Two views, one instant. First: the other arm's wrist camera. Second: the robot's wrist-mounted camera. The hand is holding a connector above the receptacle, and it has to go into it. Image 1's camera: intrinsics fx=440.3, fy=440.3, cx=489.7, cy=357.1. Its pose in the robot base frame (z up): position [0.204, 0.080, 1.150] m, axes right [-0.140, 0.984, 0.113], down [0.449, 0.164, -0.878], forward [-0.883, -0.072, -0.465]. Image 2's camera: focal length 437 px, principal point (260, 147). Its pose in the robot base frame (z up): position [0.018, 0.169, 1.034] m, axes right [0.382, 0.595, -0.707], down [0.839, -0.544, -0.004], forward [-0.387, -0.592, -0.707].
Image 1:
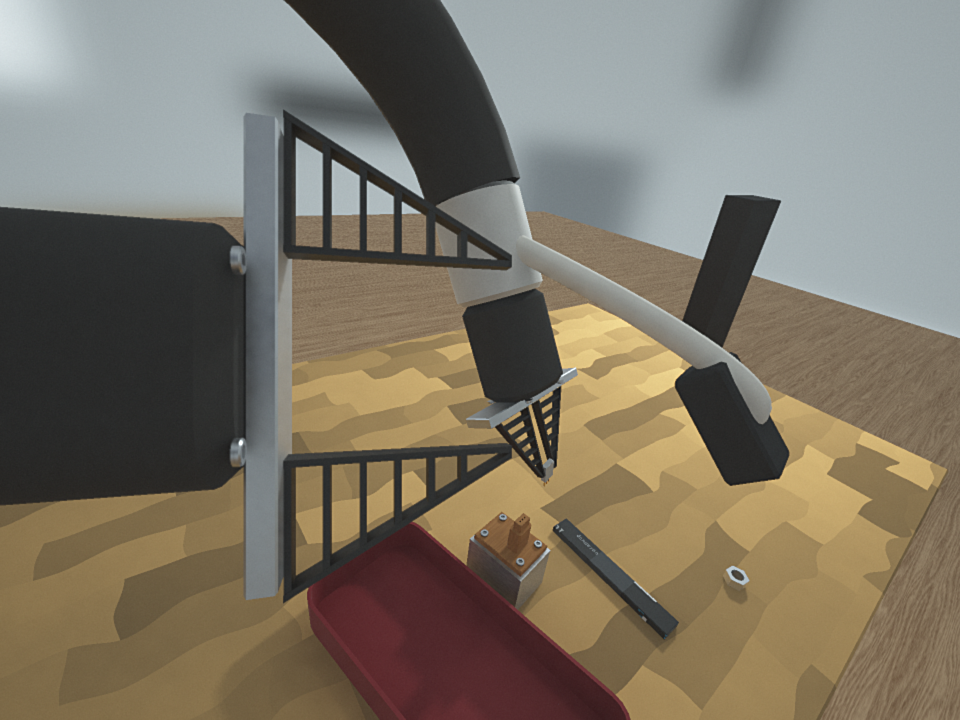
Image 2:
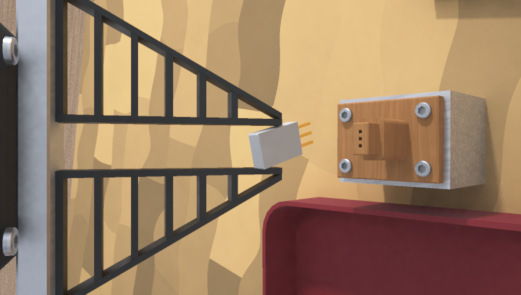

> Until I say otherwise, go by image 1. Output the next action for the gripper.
Tilt the connector's back end 6° to the right and 13° away from the viewer, pivoting on its tip. Shift the connector 11.1 mm to the left and 4.8 mm away from the viewer. Then slide it straight in.
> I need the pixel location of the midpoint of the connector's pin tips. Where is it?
(546, 483)
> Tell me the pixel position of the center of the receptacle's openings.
(522, 519)
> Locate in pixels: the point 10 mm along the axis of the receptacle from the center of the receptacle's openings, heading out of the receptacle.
(524, 509)
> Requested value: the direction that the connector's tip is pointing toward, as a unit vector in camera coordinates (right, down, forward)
[0.04, 0.78, 0.62]
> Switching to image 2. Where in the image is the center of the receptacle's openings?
(360, 138)
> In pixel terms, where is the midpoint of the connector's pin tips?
(310, 132)
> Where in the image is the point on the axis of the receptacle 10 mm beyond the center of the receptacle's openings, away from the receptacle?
(344, 138)
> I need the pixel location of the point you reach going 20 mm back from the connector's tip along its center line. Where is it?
(260, 150)
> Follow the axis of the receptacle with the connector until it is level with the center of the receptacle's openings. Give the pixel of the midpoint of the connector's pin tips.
(390, 136)
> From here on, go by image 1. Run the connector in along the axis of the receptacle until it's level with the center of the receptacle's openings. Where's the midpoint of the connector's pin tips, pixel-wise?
(536, 528)
